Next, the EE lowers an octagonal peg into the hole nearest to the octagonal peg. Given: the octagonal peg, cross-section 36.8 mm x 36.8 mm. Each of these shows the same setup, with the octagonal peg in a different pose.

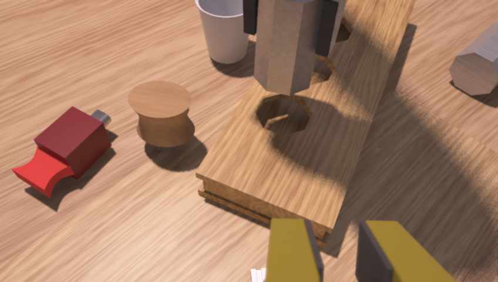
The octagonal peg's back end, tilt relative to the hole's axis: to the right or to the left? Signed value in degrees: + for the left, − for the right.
0

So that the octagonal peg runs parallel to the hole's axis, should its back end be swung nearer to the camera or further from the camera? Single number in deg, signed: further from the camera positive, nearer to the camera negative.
-4

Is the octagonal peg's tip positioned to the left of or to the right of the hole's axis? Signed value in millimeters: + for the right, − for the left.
-3.3

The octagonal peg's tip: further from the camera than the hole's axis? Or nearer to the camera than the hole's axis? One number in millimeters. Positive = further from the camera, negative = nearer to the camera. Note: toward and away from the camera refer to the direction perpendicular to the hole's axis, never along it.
5.1

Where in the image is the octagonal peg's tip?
(283, 75)

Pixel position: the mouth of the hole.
(283, 112)

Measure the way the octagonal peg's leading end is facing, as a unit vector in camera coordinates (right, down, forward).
[-0.04, 0.66, 0.75]

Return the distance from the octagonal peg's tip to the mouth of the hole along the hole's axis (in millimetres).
30.7

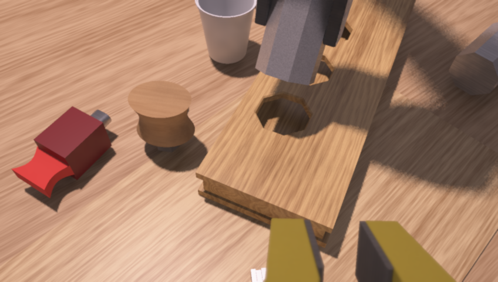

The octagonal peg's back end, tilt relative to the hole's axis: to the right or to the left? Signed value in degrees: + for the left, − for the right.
-8

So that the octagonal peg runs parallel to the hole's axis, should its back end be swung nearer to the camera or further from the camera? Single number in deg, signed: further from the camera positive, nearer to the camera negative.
-34

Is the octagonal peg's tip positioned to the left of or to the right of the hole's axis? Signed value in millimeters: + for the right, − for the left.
-2.5

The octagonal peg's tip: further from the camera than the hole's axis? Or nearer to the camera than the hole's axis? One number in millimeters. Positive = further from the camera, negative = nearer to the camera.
1.9

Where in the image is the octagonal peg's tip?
(284, 75)

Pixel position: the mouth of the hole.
(283, 112)

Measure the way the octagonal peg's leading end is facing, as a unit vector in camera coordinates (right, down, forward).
[-0.25, 0.91, 0.33]

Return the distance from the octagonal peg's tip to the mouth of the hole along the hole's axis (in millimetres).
33.9

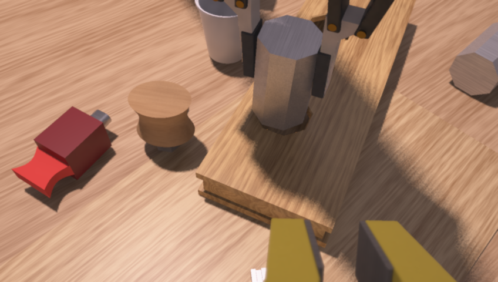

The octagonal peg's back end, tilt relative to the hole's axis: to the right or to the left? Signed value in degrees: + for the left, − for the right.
-1

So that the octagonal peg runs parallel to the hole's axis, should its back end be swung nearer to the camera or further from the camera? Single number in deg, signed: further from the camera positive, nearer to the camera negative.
1

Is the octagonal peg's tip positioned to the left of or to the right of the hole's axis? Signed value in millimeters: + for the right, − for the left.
-2.9

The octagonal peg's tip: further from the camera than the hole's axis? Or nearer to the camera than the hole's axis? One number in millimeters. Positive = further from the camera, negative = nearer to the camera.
0.3

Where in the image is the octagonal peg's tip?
(279, 108)

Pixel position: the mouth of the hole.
(283, 112)

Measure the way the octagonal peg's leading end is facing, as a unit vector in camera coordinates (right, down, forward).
[-0.05, 0.59, 0.81]

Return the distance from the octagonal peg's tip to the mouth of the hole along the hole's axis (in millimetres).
3.9

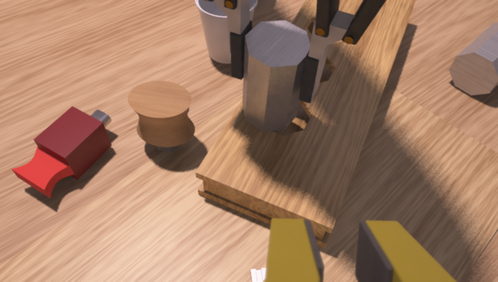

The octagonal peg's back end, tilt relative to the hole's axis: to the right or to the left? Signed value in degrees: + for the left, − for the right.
-1

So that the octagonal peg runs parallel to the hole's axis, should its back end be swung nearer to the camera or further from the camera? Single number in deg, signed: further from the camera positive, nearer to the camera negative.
4

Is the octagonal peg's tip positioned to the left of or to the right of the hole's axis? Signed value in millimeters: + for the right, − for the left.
-10.1

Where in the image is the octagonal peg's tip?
(269, 109)

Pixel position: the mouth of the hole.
(283, 112)

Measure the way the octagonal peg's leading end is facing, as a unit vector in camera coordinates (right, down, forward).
[-0.04, 0.54, 0.84]

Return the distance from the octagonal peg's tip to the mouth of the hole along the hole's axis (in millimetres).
1.9

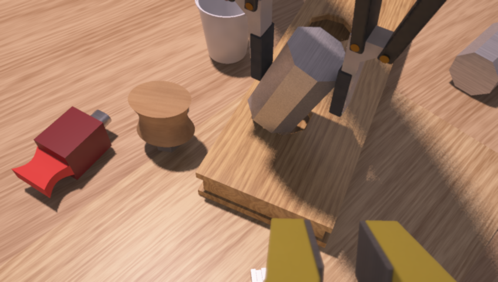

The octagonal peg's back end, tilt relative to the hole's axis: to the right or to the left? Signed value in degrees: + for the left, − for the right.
-20

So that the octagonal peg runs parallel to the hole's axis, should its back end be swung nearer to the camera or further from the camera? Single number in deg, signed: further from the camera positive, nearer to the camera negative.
8

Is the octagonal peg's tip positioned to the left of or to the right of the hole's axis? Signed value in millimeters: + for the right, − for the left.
-6.8

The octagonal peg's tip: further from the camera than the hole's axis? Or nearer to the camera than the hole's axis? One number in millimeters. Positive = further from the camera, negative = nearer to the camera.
-4.1

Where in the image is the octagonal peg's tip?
(274, 108)

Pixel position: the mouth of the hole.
(283, 112)

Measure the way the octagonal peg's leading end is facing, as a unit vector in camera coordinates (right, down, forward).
[-0.35, 0.42, 0.84]

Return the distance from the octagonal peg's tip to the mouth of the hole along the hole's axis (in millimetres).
7.6

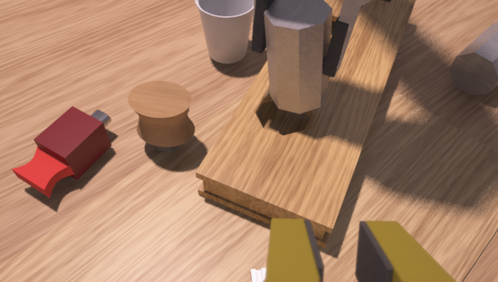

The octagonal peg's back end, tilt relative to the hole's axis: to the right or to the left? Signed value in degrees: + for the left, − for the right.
8

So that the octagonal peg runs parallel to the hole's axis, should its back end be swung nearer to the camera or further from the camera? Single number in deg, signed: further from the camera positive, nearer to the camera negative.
-4

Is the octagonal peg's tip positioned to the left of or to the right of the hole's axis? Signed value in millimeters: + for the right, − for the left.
8.5

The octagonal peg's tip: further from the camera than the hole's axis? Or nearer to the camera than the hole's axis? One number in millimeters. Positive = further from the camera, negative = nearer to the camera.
7.1

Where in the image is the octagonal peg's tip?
(298, 94)

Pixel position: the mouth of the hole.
(283, 112)

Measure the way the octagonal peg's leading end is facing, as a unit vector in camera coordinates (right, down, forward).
[0.09, 0.68, 0.73]

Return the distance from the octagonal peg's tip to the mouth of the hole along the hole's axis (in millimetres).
13.4
